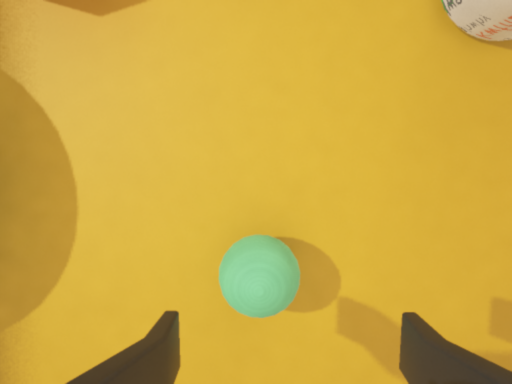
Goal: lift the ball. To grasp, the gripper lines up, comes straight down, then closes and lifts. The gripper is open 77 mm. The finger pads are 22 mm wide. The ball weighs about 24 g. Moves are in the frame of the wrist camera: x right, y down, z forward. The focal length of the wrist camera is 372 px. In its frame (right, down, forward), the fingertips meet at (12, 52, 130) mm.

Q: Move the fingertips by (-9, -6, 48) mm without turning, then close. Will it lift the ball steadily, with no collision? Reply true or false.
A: false
